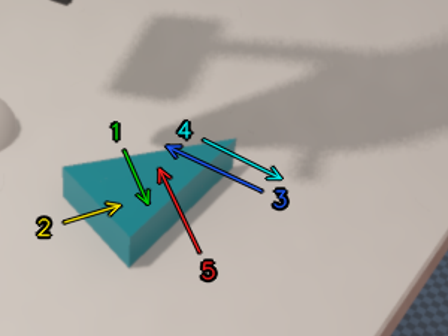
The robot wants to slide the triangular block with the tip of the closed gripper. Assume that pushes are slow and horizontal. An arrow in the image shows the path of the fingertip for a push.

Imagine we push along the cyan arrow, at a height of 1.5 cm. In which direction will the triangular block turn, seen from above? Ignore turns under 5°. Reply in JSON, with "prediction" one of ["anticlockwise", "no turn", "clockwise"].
{"prediction": "clockwise"}
